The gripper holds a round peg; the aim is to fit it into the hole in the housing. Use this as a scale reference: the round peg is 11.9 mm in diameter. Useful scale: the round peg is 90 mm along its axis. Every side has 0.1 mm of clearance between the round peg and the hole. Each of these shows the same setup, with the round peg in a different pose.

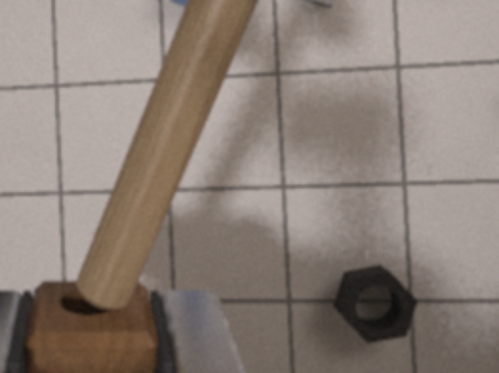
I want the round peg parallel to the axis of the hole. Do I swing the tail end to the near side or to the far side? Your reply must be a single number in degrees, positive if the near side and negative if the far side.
-5
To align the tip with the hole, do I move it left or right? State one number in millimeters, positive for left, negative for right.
2.6
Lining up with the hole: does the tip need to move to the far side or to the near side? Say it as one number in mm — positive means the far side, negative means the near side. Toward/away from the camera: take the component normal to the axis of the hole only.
2.1
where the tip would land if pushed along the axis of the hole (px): (100, 306)
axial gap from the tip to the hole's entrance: 2.3 mm

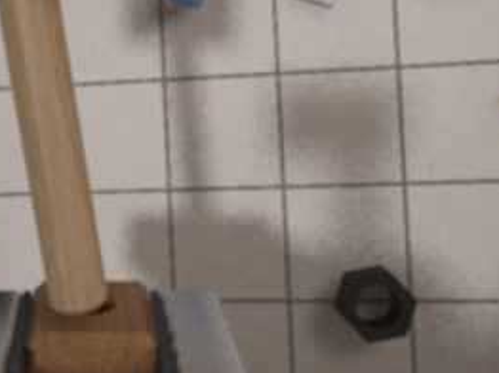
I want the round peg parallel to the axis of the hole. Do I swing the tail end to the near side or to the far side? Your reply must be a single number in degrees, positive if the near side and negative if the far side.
3
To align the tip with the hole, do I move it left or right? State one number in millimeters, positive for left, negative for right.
-1.7
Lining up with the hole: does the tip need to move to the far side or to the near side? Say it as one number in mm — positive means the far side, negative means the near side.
5.9
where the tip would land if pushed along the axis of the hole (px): (80, 315)
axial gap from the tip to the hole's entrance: 2.2 mm

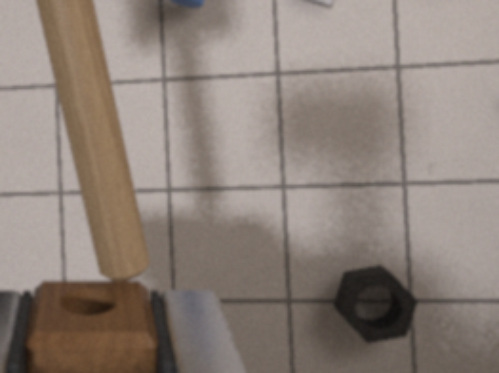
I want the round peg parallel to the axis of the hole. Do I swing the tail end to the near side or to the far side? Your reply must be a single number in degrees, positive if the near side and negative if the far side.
0
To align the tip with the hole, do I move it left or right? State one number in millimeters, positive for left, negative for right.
8.3
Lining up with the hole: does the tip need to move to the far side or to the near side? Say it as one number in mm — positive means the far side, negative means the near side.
-11.2
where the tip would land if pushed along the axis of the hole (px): (125, 279)
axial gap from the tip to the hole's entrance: 1.7 mm

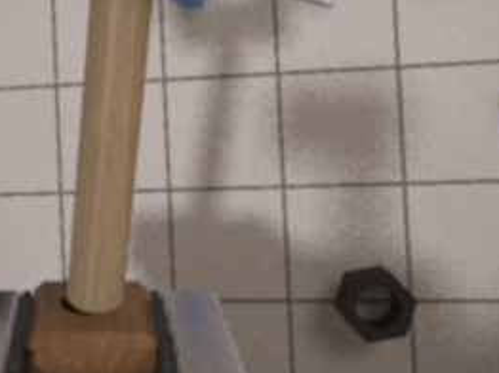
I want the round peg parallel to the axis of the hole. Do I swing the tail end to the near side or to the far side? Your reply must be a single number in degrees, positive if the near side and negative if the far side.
-2
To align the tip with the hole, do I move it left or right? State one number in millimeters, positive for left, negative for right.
1.3
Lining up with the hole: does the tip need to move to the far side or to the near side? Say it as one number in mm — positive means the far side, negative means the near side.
1.8
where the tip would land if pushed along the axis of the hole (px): (94, 305)
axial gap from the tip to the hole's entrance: 0.5 mm

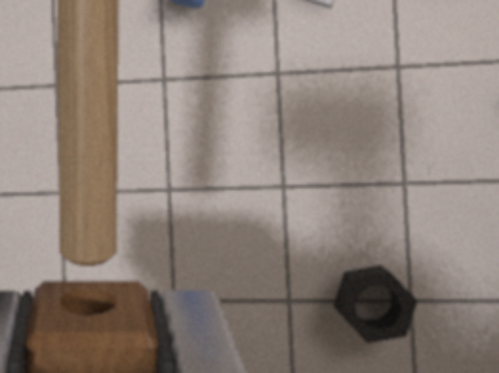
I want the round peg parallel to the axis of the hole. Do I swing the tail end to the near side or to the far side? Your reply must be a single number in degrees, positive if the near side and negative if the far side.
0
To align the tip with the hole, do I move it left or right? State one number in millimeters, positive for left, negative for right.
0.0
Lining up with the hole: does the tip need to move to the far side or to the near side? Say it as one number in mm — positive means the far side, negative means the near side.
1.8
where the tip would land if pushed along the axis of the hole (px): (88, 305)
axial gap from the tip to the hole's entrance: 10.7 mm

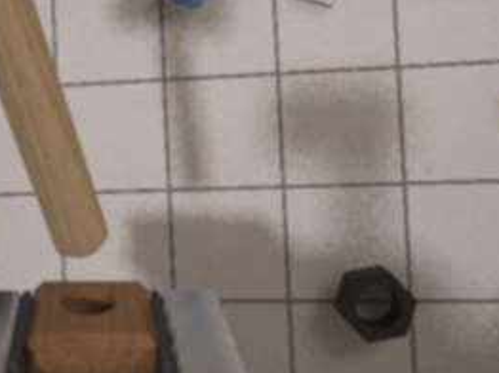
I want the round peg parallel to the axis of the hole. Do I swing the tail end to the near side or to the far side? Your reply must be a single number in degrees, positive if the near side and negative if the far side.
-13
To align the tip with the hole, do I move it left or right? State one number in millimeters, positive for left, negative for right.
-1.0
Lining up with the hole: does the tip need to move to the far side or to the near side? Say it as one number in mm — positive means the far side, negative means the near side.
-2.0
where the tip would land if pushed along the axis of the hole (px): (83, 297)
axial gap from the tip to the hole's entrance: 12.0 mm

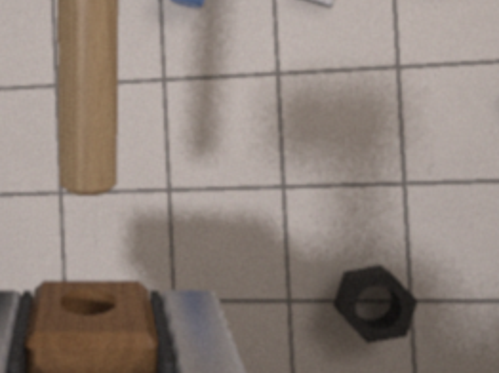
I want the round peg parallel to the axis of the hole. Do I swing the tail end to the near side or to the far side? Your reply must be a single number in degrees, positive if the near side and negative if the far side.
0
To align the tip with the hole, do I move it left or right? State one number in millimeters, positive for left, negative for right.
0.0
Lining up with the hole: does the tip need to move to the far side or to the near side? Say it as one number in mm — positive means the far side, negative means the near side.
0.0
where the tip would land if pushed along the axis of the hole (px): (88, 301)
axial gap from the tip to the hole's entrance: 24.8 mm

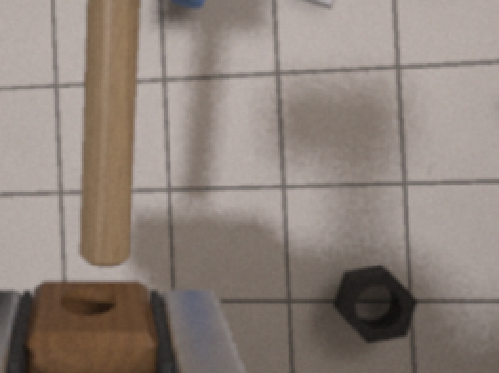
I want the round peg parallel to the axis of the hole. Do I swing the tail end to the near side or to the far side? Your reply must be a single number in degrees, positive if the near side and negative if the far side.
1
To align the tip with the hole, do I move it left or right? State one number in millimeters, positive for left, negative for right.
3.6
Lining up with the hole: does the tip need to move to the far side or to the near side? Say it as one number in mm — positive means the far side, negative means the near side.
-15.7
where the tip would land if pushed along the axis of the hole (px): (104, 270)
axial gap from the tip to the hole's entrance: 2.6 mm
